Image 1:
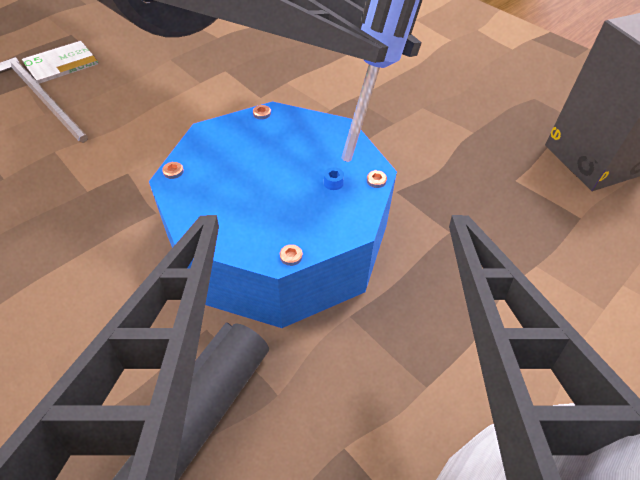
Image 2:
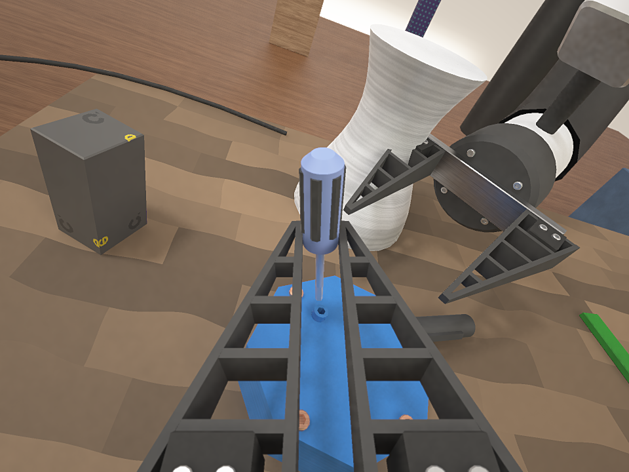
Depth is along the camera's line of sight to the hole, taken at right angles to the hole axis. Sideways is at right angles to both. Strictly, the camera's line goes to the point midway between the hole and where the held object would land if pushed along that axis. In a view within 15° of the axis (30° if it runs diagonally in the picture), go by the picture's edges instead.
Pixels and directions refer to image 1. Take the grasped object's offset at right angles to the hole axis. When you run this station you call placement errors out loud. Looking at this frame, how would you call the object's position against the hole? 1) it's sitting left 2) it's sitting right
2
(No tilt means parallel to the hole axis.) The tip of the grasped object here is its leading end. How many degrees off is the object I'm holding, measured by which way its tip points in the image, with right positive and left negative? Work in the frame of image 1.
-11°
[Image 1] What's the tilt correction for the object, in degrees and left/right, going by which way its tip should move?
11° right
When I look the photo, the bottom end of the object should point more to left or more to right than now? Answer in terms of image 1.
right
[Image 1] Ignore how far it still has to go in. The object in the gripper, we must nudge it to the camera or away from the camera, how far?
To the camera, 1 mm.
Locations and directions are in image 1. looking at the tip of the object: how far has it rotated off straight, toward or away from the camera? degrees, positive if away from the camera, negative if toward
-14°
